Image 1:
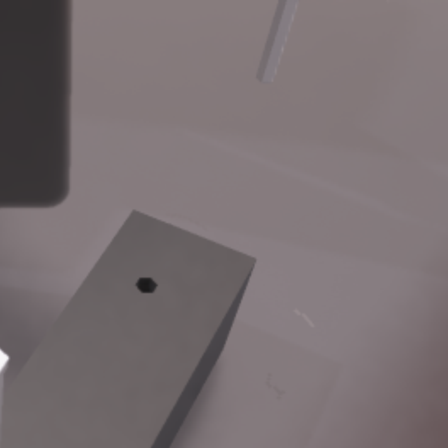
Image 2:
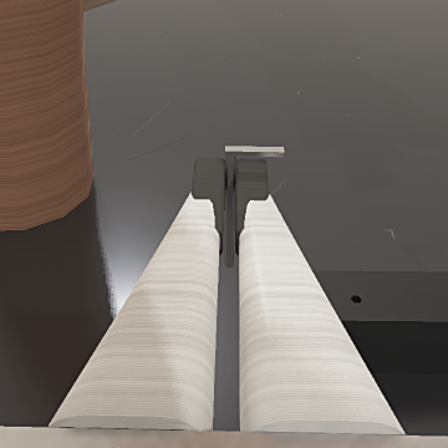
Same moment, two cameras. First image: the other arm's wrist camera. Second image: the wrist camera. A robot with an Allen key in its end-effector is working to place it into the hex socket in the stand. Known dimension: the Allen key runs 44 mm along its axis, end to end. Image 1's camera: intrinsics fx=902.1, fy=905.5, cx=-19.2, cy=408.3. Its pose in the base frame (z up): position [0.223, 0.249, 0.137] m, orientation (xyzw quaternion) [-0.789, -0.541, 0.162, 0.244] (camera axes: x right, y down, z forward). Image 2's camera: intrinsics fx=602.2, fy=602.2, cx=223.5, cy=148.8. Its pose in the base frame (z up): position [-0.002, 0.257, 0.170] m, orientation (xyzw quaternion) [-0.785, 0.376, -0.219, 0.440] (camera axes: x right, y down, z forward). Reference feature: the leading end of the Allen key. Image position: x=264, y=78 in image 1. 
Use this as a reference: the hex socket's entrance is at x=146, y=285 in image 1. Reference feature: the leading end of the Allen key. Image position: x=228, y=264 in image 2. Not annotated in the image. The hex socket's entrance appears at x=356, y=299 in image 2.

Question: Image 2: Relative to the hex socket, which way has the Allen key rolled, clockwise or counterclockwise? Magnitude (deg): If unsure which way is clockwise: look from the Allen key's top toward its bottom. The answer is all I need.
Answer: 1° clockwise
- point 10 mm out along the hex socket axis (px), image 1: x=156, y=241
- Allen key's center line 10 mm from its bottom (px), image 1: x=280, y=26
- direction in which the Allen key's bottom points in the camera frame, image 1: [-0.01, 0.56, 0.83]
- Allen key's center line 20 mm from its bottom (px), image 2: x=229, y=215
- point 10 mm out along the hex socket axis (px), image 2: x=360, y=276
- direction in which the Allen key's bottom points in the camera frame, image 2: [-0.01, 0.86, 0.52]
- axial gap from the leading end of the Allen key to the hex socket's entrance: 14 mm
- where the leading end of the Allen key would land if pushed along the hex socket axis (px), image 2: x=228, y=295
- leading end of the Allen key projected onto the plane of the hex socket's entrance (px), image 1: x=245, y=140

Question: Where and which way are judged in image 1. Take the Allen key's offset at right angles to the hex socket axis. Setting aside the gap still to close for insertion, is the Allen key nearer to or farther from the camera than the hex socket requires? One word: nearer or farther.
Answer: farther

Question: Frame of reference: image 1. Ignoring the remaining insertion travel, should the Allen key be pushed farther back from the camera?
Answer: No.

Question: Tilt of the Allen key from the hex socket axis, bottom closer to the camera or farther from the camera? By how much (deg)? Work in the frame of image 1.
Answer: 0°
